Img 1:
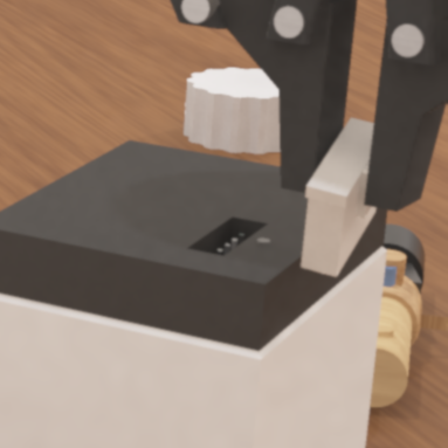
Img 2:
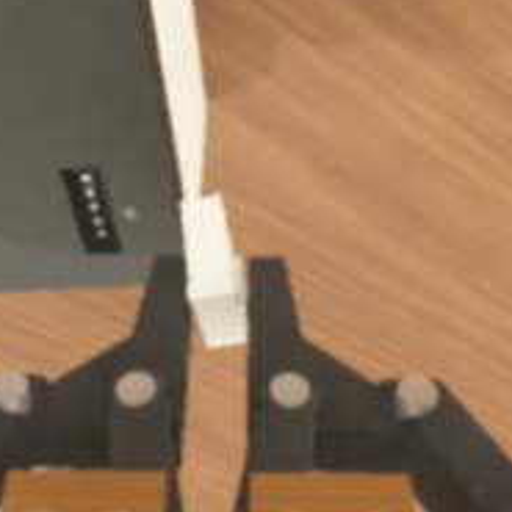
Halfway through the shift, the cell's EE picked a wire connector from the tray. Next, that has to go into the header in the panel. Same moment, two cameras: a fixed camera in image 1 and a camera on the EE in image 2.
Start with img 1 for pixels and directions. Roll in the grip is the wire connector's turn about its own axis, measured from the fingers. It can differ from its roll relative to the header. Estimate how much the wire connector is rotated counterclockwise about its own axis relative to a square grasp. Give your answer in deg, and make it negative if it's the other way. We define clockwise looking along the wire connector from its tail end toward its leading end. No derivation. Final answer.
5

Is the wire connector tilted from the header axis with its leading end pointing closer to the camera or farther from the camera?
Farther

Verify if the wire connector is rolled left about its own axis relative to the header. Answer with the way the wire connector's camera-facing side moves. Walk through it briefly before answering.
Across its leading end, its midline runs from (321, 235) to (356, 245)
Matched to the header, that would run from (321, 235) to (355, 245)
So it's rolled about 2° right
So: No

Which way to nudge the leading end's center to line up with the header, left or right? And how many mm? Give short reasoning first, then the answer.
Leading end at (338, 240), header at (228, 235)
Gap along the axis ≈ 3.0 mm
Pushed straight in, it lands at (336, 259)
Its miss has a component of 110.1 px right
Scale that way ≈ 6.58 px/mm
Offset = 110.1 / 6.58 = 16.7 mm
So: 16.7 mm left

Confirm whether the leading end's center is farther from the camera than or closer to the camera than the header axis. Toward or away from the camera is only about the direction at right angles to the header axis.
Closer

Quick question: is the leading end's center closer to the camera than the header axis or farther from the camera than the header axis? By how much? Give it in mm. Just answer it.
6.8 mm closer
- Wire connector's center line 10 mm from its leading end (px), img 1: (345, 187)
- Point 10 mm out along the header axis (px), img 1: (233, 174)
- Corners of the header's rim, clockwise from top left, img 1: (186, 248), (232, 216), (268, 223), (223, 255)
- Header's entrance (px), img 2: (92, 213)
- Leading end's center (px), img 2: (208, 226)
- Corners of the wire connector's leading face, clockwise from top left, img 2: (181, 200), (219, 194), (232, 249), (198, 254)
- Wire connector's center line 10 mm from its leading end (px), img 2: (215, 286)
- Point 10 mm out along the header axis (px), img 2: (83, 261)
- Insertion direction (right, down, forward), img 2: [0.00, -0.73, 0.69]
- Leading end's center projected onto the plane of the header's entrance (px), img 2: (209, 212)

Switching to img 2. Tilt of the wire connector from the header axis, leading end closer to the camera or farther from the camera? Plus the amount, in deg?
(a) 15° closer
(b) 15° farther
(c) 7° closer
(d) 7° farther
a

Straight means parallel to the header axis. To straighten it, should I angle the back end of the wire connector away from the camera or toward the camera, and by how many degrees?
Toward the camera, 15 degrees
